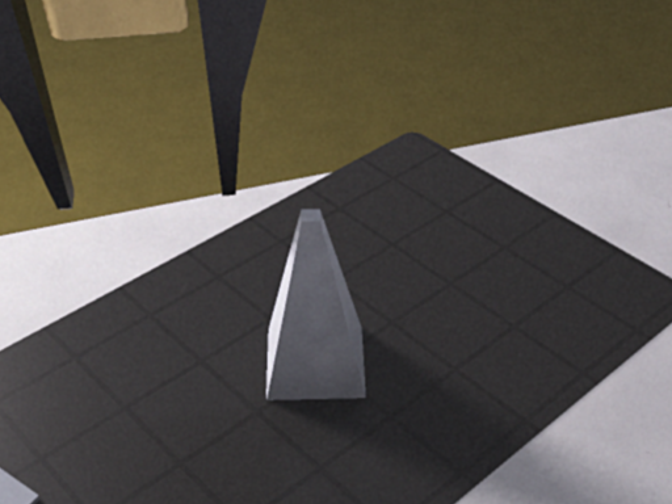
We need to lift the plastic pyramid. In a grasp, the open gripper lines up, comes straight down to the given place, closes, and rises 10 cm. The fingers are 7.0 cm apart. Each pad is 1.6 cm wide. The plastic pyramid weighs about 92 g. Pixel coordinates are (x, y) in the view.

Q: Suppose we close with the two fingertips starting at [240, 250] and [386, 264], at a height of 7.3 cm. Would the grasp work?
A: Yes.
